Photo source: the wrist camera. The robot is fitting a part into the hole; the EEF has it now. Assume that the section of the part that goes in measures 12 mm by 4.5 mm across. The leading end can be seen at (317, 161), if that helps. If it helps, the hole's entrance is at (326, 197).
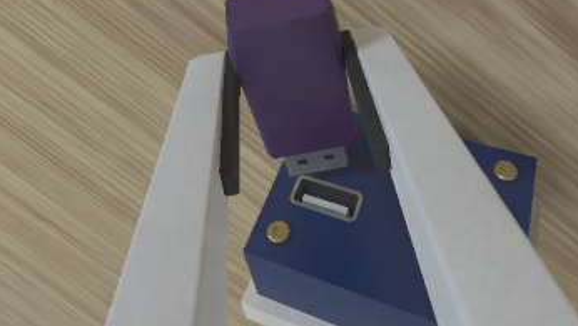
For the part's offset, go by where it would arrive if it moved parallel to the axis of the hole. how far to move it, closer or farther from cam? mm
closer, 4.1 mm
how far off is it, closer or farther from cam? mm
farther, 4.1 mm
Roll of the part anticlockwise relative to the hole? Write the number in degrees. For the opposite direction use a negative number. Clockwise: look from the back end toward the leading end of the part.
+28
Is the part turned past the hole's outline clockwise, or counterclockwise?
counterclockwise
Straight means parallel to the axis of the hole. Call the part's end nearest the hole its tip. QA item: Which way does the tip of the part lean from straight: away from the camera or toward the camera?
The tip leans 8° away from the camera.
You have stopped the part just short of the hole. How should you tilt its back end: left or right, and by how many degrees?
Right, 2°
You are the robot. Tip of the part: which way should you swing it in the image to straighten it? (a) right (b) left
b
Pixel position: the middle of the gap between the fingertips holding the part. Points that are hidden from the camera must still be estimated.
(288, 49)
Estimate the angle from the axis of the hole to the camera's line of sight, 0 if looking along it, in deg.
31 degrees
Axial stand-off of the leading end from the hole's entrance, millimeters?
6.8 mm
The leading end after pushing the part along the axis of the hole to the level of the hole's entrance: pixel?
(320, 180)
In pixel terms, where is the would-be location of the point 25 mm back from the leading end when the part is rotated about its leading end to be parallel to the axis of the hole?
(303, 81)
